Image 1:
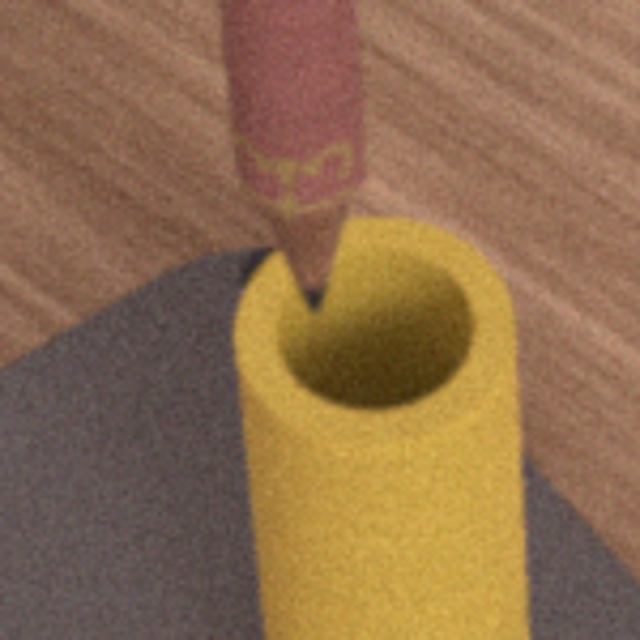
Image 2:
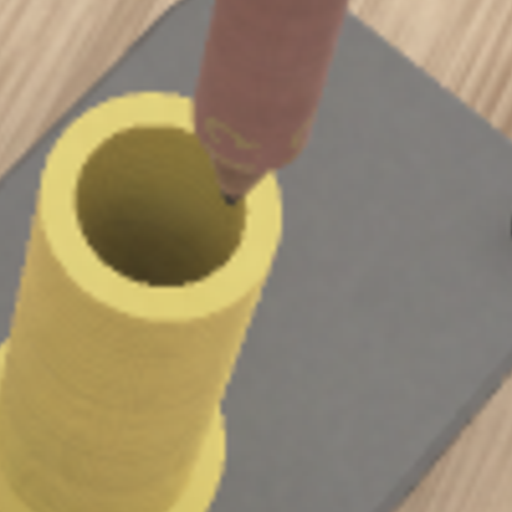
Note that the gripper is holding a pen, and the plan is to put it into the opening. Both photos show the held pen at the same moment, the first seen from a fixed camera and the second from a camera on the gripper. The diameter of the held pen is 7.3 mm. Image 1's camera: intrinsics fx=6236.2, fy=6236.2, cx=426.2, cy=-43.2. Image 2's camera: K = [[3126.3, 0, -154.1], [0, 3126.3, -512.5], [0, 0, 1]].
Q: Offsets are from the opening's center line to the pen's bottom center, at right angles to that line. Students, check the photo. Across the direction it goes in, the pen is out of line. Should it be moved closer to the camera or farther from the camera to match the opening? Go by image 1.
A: Farther
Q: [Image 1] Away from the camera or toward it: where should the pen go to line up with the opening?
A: Away from it
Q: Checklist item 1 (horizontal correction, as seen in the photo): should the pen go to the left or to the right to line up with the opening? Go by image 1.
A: Right
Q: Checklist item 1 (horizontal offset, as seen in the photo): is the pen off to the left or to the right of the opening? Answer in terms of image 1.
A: Left
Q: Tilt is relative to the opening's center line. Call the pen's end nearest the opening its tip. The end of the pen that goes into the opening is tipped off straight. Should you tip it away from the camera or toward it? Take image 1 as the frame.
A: away
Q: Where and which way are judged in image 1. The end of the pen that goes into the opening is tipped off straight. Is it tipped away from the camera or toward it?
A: toward
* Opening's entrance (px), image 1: (375, 329)
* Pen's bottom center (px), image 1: (315, 308)
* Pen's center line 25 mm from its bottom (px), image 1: (289, 18)
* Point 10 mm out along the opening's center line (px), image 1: (367, 224)
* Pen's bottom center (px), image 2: (230, 200)
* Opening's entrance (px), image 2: (160, 204)
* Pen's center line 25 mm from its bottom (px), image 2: (273, 29)
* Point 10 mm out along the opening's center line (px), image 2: (178, 140)
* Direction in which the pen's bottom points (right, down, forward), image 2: [0.00, 0.58, 0.81]
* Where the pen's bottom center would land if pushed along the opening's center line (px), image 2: (217, 240)
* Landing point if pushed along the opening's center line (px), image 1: (320, 374)
